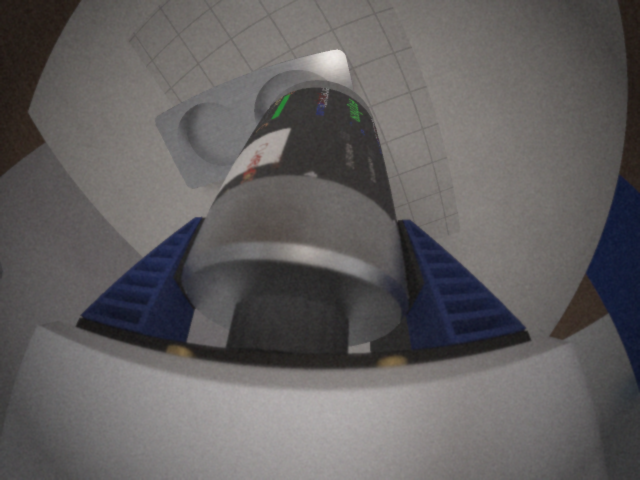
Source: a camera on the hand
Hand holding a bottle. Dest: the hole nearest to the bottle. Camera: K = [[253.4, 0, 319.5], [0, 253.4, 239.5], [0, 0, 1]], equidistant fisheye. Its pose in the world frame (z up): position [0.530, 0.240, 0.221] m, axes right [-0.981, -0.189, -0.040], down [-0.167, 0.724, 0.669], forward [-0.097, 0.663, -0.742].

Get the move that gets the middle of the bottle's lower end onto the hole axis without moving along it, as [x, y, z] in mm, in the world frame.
[18.7, 8.2, 0.0]
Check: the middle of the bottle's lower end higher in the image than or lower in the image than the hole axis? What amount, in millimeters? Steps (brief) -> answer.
Leading end at (319, 131), hole at (297, 112)
Gap along the axis ≈ 64.9 mm
Pushed straight in, it lands at (322, 107)
Its miss has a component of 5.4 px up in the image
Scale that way ≈ 1.2 px/mm
Offset = 5.4 / 1.2 = 4.5 mm
Answer: 4.5 mm higher
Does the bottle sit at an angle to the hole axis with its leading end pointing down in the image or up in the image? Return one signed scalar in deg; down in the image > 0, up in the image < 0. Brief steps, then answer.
Leading end at (319, 131)
50 mm back along its center line: (310, 188)
If it were straight, that would be at (313, 171)
The difference has a component of 17.1 px down in the image
At about 2.29 px/mm, that's 17.1 / 2.29 = 7.5 mm
Its back end leans asin(7.5 / 50) = 9° that way, so its leading end points up in the image
Answer: -9
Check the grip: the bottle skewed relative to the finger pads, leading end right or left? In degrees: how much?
4° right
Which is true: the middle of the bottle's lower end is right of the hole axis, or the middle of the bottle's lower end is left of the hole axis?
right
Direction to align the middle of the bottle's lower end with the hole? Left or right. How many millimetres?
19.9 mm left
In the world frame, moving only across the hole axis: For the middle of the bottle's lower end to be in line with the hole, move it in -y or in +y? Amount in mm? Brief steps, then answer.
Move right ≈ -19.9 mm, along [-0.98, -0.19, 0.00]
Move down in the image ≈ 4.5 mm, along [-0.19, 0.98, 0.00]
y: -19.9 × -0.19 + 4.5 × 0.98 = 8.2 mm
Answer: 8.2 mm +y
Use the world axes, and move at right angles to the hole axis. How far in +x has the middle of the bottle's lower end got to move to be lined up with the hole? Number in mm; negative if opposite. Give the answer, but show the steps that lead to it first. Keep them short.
Move right ≈ -19.9 mm, along [-0.98, -0.19, 0.00]
Move down in the image ≈ 4.5 mm, along [-0.19, 0.98, 0.00]
x: -19.9 × -0.98 + 4.5 × -0.19 = 18.6 mm
Answer: 18.6
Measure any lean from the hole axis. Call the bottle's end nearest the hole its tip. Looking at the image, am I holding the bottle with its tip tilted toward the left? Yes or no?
No
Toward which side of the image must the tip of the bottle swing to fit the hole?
Left
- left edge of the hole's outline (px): (254, 114)
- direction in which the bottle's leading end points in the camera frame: [0.07, -0.77, 0.63]
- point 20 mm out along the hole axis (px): (294, 119)
